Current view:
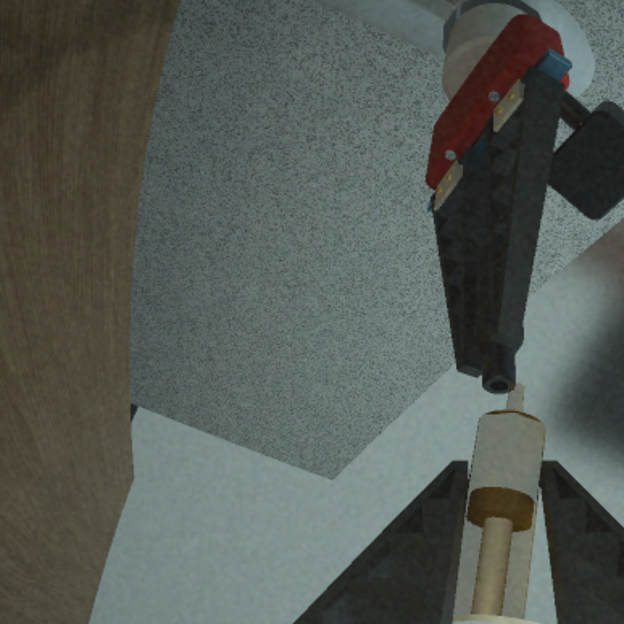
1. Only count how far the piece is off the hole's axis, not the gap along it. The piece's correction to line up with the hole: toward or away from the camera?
Away

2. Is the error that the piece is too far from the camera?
No

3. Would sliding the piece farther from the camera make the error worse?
No

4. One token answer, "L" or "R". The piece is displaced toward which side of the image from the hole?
R

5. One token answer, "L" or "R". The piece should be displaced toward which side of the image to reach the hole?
L

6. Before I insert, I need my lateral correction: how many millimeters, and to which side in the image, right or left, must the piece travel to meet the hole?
5.1 mm, left

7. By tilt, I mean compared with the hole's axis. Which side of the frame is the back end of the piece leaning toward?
Left

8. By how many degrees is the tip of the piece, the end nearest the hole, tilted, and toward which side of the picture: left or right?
7° to the right
